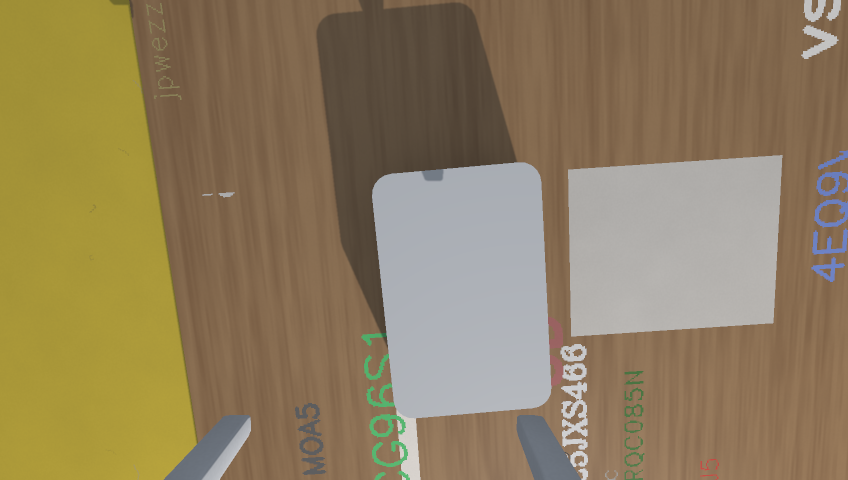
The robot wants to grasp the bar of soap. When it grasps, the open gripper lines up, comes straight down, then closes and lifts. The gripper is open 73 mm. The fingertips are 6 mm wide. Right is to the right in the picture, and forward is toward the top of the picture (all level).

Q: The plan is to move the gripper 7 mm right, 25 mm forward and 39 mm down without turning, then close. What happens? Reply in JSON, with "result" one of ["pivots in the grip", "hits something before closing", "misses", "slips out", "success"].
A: {"result": "hits something before closing"}

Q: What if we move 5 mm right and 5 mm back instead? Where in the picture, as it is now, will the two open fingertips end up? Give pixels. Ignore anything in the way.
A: (270, 440) and (534, 440)

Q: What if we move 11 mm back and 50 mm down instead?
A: (303, 375) and (487, 376)

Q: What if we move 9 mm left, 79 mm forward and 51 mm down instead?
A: (269, 146) and (466, 147)

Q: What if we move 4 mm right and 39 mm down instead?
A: (306, 361) and (504, 361)
